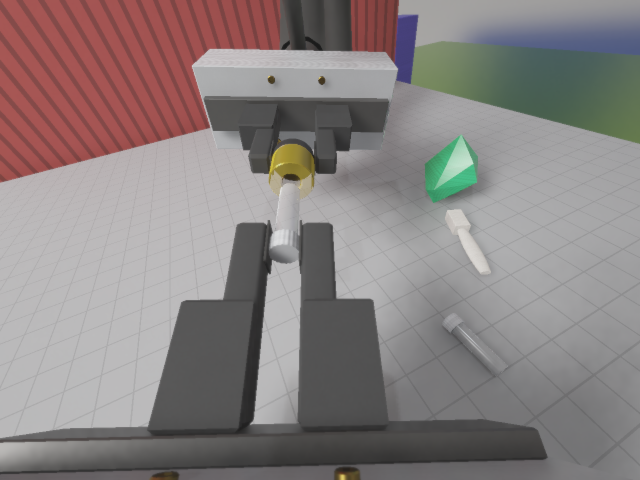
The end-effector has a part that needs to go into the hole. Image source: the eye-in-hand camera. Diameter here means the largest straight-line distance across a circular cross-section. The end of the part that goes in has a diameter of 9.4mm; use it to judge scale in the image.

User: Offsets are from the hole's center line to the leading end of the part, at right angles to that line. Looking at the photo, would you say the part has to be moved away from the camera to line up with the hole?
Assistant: Yes
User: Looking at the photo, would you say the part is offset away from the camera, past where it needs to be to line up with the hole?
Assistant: No
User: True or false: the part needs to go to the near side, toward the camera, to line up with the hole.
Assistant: False
